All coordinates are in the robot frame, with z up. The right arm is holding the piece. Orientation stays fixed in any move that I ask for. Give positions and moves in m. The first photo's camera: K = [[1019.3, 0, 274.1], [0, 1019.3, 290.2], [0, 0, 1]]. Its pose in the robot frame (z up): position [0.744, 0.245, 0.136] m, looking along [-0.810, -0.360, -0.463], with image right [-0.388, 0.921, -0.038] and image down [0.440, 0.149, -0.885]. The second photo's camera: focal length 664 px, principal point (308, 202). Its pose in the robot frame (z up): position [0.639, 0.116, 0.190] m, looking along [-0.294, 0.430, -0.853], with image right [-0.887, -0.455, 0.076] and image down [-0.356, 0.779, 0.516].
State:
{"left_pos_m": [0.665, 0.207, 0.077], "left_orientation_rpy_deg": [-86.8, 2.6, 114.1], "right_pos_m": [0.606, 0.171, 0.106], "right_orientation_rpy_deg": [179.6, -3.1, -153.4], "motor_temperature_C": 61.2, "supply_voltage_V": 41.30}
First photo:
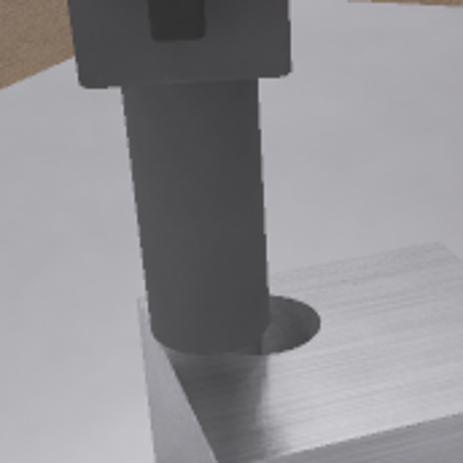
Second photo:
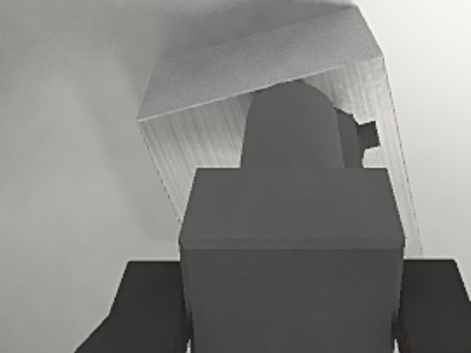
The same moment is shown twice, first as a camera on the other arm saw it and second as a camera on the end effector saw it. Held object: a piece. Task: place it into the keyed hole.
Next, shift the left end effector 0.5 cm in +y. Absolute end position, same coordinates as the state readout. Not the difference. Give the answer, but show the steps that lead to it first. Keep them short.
Now at [0.665, 0.207, 0.077]
Move by [0.000, 0.005, 0.000]
x: 0.665 + 0.000 = 0.665
y: 0.207 + 0.005 = 0.212
z: 0.077 + 0.000 = 0.077
So: [0.665, 0.212, 0.077]
